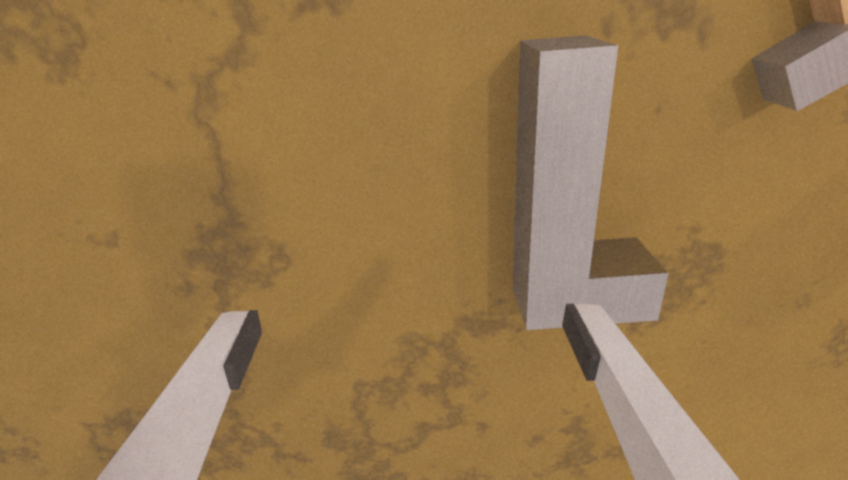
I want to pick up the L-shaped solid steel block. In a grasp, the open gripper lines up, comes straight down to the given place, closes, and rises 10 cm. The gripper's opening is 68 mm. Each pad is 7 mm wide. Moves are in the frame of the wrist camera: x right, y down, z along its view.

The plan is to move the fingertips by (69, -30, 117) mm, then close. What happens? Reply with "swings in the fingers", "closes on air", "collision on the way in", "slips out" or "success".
success

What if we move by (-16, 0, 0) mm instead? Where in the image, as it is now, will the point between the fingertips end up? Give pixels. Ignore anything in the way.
(344, 317)

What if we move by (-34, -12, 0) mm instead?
(263, 265)

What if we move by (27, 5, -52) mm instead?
(639, 435)

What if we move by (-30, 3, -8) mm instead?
(267, 339)

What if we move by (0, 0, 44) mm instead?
(416, 294)

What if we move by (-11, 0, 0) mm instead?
(364, 317)

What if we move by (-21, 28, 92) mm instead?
(368, 346)

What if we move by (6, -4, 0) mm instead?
(441, 300)
